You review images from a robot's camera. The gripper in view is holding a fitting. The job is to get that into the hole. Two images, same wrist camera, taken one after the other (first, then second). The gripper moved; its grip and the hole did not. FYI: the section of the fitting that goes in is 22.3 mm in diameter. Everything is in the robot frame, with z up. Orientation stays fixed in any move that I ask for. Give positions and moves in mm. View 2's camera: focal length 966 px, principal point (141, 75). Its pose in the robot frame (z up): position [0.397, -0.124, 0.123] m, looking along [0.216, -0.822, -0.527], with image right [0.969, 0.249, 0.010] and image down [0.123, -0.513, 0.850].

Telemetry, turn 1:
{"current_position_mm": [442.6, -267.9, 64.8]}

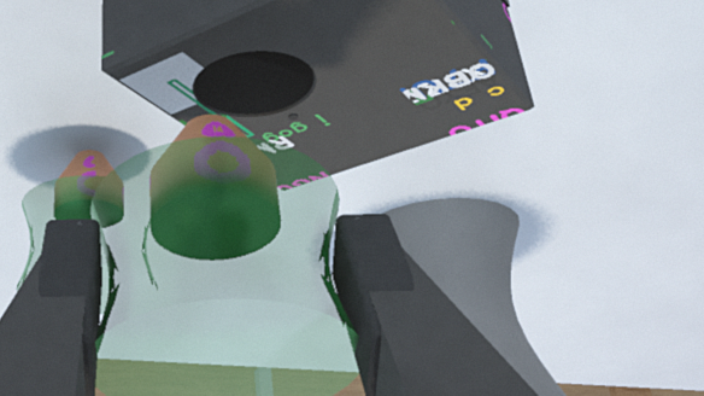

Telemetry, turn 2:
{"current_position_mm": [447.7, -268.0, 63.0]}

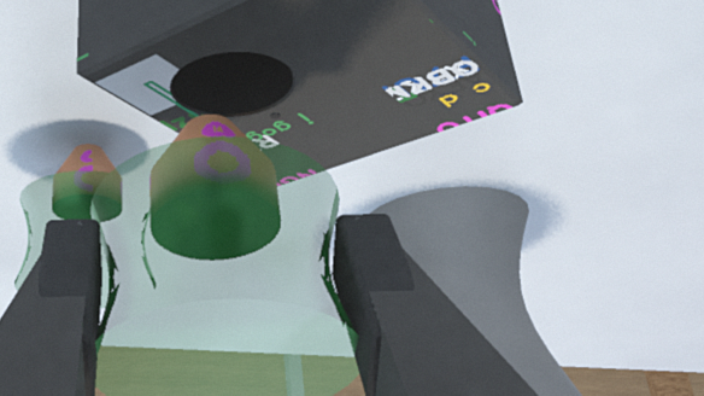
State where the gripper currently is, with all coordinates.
[447.7, -268.0, 63.0]
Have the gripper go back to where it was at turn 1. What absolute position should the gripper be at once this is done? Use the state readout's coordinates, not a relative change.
[442.6, -267.9, 64.8]
